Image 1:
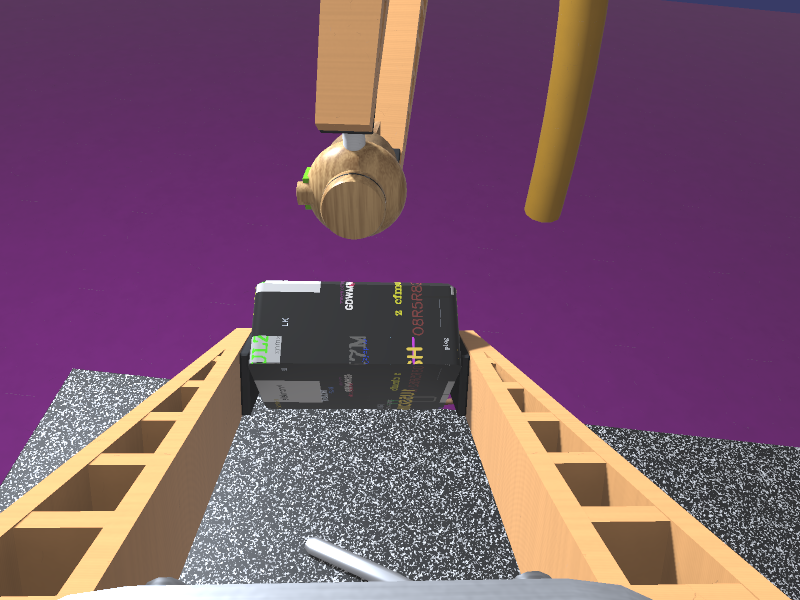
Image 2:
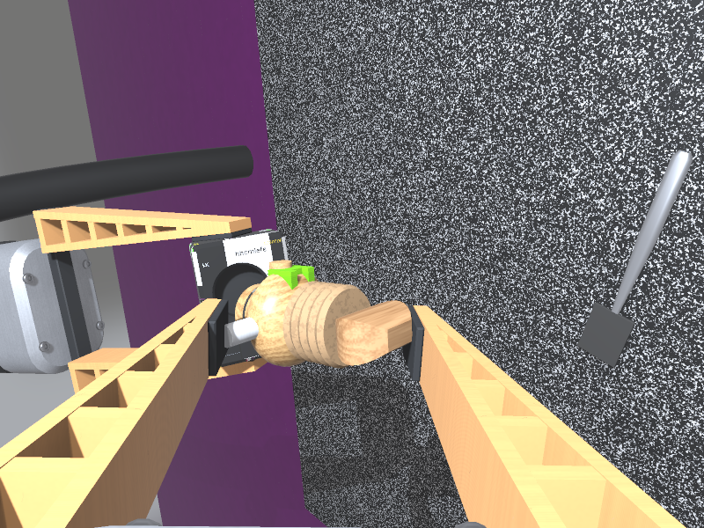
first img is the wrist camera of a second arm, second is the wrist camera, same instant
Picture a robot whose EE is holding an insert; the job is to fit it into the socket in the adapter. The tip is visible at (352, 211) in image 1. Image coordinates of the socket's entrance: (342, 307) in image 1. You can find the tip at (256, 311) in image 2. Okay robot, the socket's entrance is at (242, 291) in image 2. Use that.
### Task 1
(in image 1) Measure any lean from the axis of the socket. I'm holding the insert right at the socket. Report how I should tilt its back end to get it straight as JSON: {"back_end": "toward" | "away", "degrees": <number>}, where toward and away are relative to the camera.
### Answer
{"back_end": "toward", "degrees": 31.8}
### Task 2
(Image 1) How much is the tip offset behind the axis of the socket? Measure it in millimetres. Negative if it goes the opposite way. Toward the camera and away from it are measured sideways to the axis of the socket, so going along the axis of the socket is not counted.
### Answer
+0.1
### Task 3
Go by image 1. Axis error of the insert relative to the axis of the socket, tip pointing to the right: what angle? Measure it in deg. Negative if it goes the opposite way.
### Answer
-4.2
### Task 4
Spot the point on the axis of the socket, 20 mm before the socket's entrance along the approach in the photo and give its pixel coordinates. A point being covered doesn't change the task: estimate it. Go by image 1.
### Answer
(344, 244)
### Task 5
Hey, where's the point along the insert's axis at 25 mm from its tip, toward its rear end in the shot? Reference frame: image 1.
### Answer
(358, 180)
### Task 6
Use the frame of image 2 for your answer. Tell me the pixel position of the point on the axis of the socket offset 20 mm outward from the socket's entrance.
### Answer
(249, 299)
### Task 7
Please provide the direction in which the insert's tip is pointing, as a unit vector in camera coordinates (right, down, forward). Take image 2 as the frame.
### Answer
[-0.78, -0.06, 0.63]
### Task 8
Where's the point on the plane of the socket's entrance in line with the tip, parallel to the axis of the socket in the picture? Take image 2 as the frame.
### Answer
(243, 296)
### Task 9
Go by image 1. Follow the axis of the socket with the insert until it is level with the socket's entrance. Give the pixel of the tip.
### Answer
(350, 307)
